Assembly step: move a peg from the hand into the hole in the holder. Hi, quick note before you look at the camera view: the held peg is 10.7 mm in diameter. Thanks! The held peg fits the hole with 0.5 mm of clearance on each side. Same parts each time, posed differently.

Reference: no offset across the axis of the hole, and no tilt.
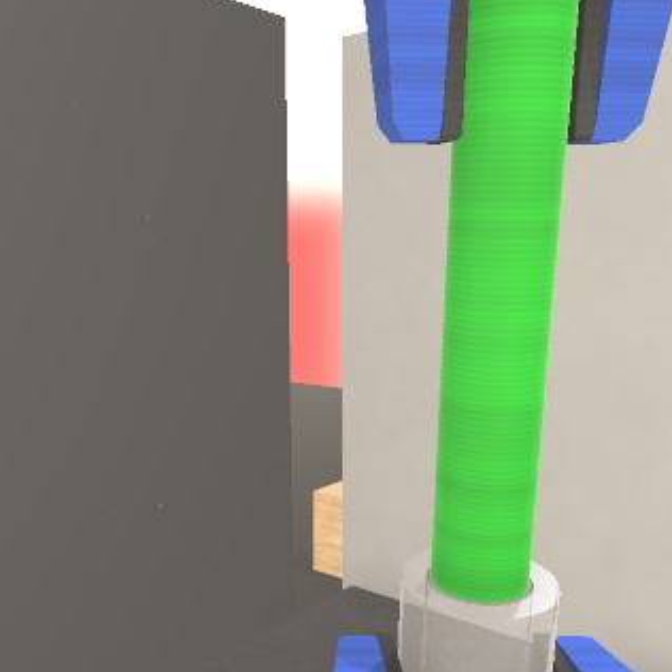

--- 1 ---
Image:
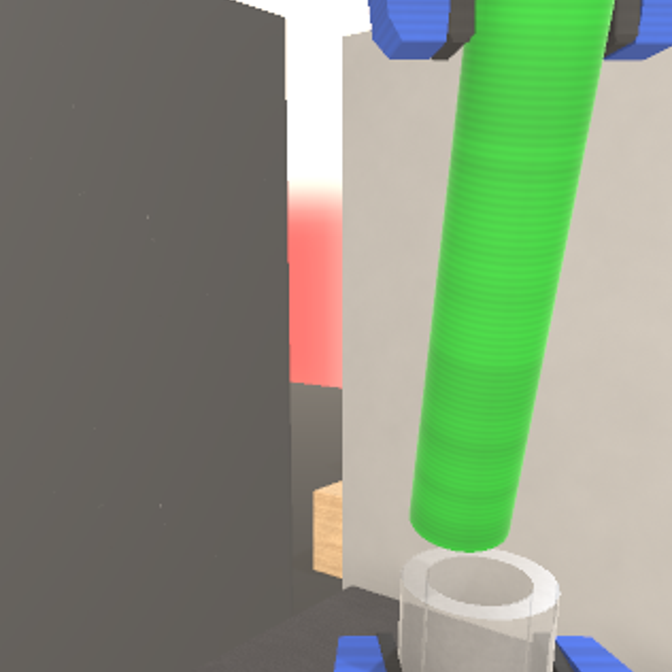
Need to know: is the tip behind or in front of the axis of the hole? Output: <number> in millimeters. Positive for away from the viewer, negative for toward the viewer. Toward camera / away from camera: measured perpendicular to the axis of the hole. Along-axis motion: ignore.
-1.6
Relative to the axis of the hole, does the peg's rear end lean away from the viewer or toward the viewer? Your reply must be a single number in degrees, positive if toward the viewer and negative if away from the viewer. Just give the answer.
14
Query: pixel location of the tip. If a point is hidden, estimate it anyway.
[459, 519]
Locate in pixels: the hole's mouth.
[478, 579]
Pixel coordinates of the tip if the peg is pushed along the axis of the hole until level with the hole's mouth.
[455, 583]
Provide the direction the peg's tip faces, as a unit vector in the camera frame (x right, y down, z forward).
[-0.02, 0.87, 0.50]

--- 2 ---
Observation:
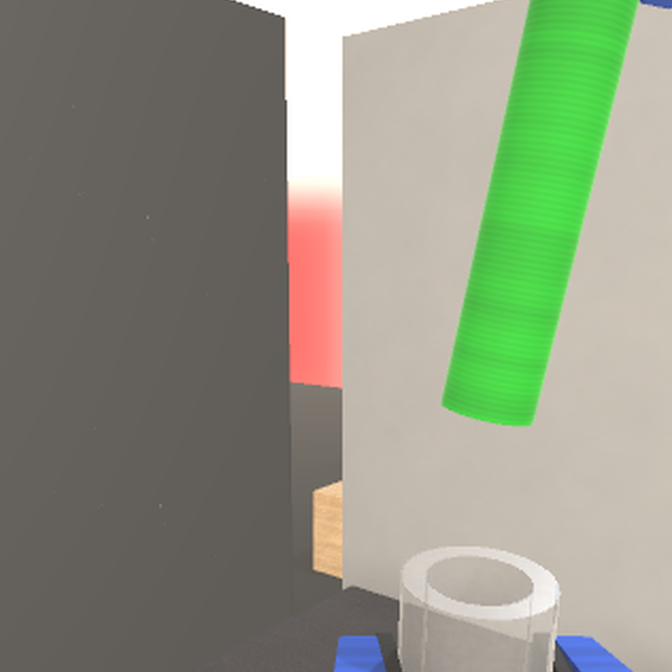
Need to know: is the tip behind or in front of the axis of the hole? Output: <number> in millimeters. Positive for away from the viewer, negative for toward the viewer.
8.4
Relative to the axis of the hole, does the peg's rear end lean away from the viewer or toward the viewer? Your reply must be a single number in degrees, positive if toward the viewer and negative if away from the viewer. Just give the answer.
-4
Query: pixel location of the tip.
[486, 412]
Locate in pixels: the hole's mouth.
[478, 579]
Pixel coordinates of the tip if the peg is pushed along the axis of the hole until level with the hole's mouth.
[477, 547]
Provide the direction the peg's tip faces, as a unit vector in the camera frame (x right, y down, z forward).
[-0.17, 0.96, 0.23]

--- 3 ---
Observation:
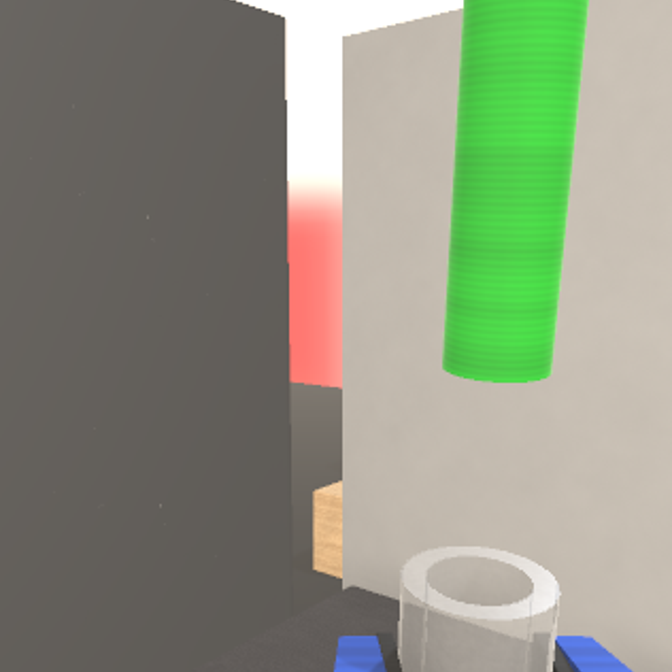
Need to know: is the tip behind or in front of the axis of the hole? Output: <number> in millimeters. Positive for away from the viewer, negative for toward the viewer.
-2.0
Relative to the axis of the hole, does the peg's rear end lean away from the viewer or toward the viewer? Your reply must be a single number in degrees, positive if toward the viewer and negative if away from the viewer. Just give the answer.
2
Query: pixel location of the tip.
[495, 368]
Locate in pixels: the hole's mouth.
[478, 579]
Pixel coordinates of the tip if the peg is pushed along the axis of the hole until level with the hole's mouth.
[480, 588]
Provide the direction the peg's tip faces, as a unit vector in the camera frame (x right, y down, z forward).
[0.00, 0.96, 0.29]

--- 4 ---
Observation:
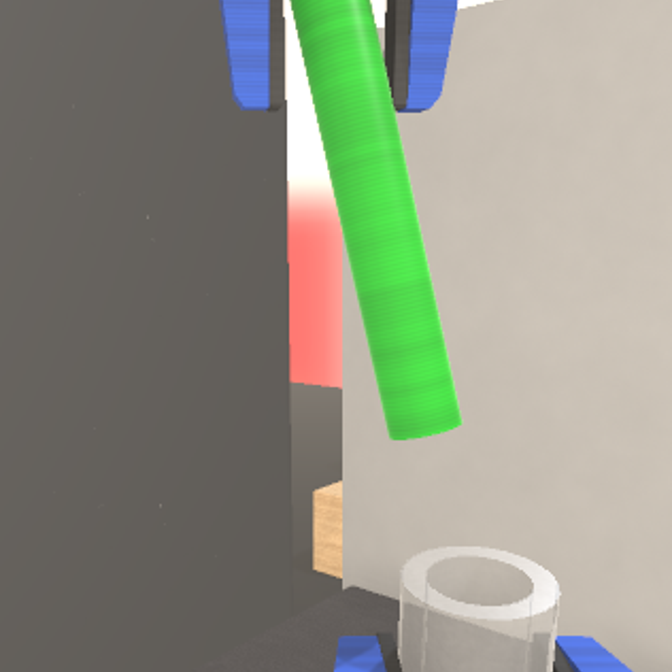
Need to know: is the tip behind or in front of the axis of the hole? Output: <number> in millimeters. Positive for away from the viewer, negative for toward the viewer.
28.2
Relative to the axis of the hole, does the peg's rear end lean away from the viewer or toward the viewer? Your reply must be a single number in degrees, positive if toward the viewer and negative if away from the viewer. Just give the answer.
-6
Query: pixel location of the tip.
[425, 429]
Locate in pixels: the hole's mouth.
[478, 579]
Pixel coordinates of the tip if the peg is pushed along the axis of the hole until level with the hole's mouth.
[422, 485]
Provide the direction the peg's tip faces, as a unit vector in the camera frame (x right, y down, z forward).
[0.23, 0.97, 0.10]

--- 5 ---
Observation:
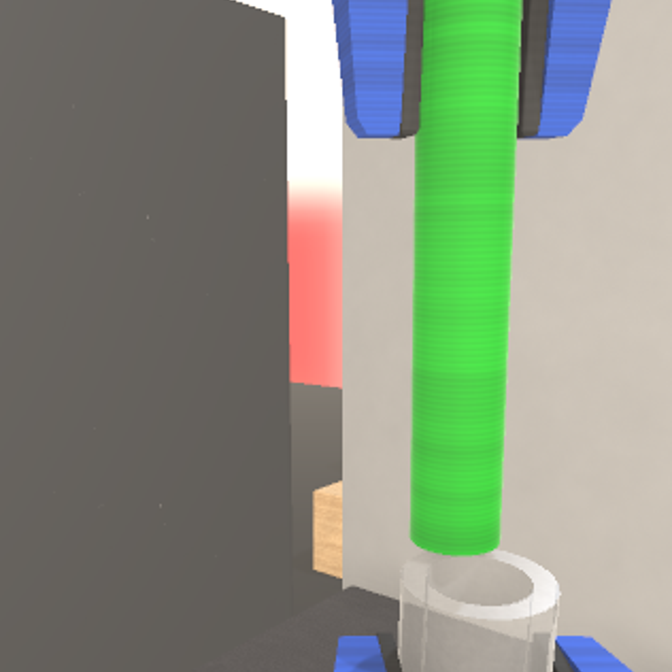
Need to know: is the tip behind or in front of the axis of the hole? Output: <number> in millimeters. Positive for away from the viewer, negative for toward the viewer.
7.6
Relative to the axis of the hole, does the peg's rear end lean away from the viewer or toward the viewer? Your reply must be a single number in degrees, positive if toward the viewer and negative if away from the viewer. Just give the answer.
-2
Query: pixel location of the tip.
[454, 537]
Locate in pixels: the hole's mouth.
[478, 579]
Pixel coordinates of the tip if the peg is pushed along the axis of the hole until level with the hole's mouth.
[453, 547]
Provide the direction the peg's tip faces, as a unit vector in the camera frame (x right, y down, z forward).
[0.02, 0.97, 0.22]

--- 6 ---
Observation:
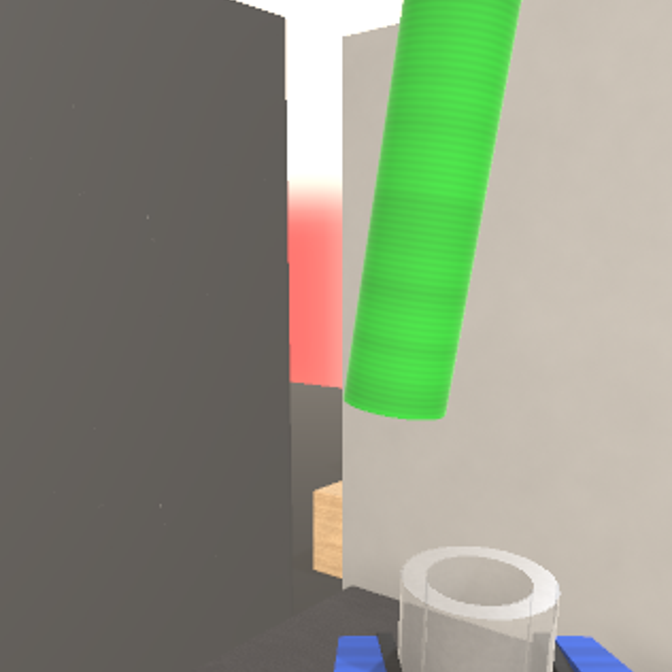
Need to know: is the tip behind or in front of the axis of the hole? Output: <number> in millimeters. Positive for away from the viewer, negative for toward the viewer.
-2.6
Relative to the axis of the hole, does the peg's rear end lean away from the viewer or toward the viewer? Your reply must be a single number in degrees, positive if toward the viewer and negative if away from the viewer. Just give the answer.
-2
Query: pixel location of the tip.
[394, 405]
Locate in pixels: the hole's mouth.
[478, 579]
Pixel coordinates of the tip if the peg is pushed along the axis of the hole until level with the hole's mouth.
[387, 582]
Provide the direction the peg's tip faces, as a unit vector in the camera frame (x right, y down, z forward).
[-0.13, 0.96, 0.24]

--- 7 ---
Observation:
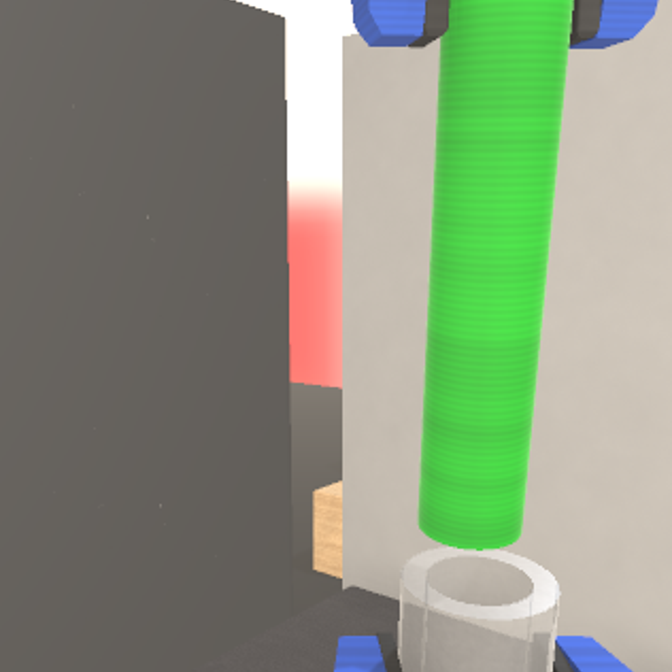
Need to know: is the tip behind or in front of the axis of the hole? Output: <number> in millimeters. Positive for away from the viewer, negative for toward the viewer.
-3.7
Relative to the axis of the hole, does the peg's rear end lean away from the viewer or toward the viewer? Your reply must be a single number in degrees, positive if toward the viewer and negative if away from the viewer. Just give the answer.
4
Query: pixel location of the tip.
[469, 524]
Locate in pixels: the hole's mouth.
[478, 579]
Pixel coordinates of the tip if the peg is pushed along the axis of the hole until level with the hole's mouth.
[464, 593]
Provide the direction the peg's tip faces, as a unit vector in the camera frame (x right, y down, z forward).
[0.01, 0.94, 0.33]
